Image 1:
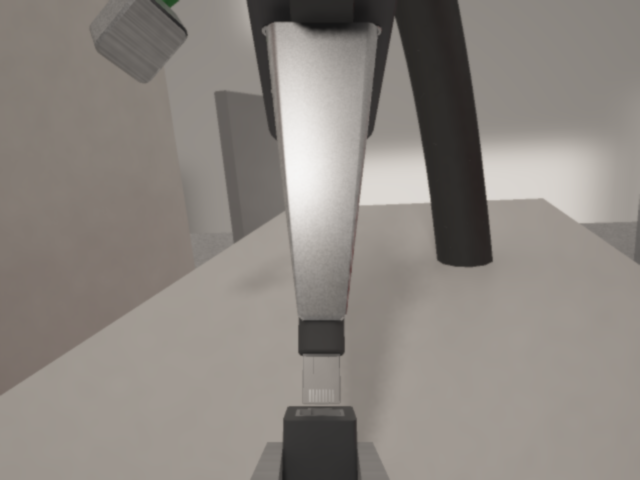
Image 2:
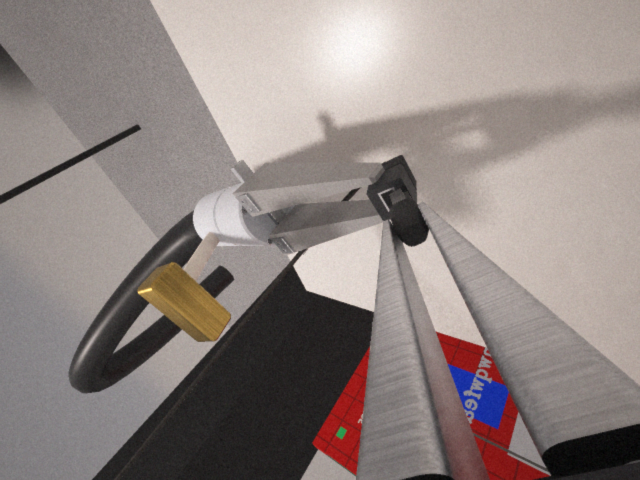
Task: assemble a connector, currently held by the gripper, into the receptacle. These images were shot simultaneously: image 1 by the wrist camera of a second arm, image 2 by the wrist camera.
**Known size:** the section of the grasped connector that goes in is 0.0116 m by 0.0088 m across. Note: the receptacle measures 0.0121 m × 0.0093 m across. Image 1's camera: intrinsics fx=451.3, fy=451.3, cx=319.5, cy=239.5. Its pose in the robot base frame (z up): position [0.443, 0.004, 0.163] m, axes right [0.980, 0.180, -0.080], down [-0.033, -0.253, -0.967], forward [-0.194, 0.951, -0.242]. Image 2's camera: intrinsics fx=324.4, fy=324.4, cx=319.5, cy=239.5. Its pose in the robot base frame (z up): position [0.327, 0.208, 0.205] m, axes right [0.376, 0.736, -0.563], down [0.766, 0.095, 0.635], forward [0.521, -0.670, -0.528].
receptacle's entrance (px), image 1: (319, 412)
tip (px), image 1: (321, 404)
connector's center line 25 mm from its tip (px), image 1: (321, 323)
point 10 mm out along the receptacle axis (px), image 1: (319, 377)
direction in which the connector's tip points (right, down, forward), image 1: [0.00, 0.93, -0.38]
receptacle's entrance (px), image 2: (391, 200)
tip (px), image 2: (399, 199)
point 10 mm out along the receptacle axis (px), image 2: (390, 211)
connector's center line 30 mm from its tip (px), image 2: (411, 228)
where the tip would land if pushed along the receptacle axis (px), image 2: (399, 198)
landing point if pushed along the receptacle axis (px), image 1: (321, 409)
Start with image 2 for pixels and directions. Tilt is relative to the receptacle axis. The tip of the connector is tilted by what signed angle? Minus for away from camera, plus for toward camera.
-6°
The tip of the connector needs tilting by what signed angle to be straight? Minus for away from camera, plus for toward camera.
+6°
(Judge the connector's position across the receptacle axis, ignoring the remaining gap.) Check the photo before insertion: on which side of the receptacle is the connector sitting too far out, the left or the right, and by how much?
The right, 4 mm
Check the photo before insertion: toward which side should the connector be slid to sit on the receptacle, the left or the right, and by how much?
The left, 4 mm
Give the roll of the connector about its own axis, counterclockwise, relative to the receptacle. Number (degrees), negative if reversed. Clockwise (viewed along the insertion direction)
0
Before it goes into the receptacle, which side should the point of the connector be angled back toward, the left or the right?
It should be angled back toward the right.
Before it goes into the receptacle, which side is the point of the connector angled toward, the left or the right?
It's angled toward the left.
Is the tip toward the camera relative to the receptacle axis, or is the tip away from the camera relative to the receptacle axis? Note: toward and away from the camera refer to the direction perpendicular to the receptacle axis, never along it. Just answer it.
toward
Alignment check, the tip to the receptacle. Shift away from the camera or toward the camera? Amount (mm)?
away, 2 mm
